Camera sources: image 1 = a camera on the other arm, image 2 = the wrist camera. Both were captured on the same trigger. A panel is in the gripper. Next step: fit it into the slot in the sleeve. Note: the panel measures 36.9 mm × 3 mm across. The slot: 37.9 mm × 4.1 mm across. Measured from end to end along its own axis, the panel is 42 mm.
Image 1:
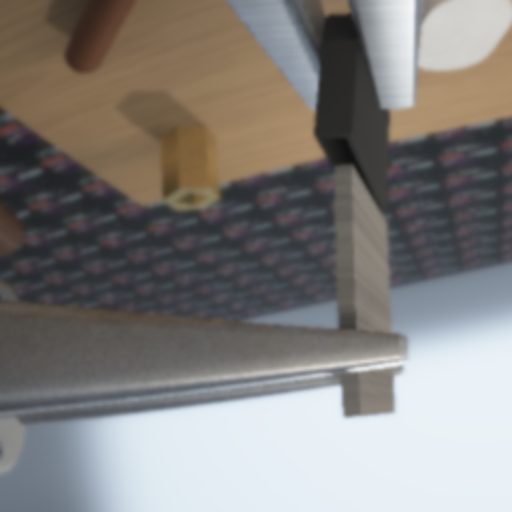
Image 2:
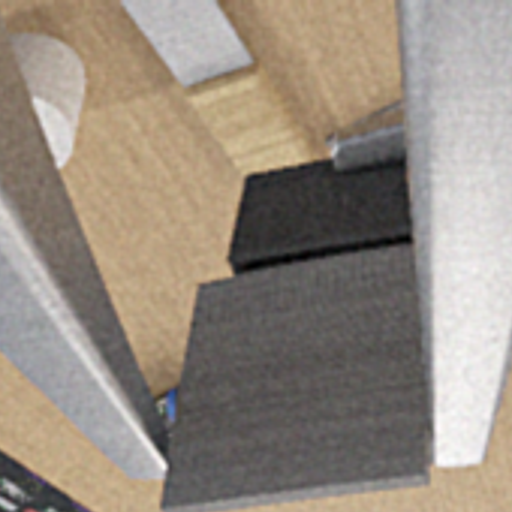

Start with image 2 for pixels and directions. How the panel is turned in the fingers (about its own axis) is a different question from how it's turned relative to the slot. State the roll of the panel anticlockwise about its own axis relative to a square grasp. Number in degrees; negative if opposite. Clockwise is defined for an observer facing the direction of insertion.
+9

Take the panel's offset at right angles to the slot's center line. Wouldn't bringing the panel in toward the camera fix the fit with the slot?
Yes

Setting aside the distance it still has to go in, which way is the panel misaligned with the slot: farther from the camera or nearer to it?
Farther

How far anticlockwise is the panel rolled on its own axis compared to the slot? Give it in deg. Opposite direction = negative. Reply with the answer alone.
+2

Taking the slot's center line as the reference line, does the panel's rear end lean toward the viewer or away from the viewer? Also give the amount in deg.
away, 4 degrees

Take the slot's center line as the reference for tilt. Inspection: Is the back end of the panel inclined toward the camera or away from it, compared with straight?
The back end is inclined 4° away from the camera.

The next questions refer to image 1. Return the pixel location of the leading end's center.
(364, 197)

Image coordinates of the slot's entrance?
(355, 179)

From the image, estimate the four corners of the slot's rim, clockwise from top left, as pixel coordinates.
(321, 138), (346, 137), (380, 209), (361, 209)

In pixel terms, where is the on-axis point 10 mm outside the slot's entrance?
(352, 230)

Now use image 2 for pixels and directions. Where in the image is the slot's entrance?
(356, 251)

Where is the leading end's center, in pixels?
(312, 266)

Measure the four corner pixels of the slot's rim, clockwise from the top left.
(234, 263), (479, 224), (483, 244), (243, 281)

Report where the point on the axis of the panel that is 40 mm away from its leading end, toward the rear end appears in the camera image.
(291, 484)

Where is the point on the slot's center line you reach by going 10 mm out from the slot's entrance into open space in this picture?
(353, 295)

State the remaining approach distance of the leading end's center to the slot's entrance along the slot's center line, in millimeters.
1 mm

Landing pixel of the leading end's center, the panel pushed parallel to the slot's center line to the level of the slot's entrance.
(312, 261)

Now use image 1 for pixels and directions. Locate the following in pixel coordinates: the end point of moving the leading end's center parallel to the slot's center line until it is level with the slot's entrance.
(364, 191)
